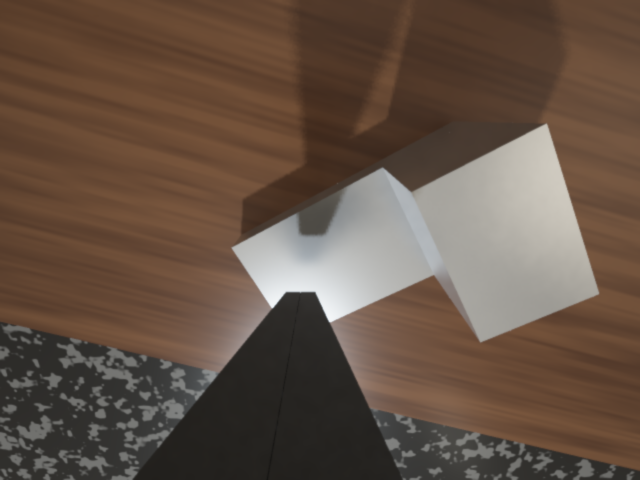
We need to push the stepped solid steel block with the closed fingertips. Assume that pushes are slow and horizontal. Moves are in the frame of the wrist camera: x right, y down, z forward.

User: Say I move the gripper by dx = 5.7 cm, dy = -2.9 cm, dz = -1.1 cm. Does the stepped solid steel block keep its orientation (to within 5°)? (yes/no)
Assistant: yes

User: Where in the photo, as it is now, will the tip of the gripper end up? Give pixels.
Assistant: (464, 222)

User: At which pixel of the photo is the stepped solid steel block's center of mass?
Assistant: (412, 230)
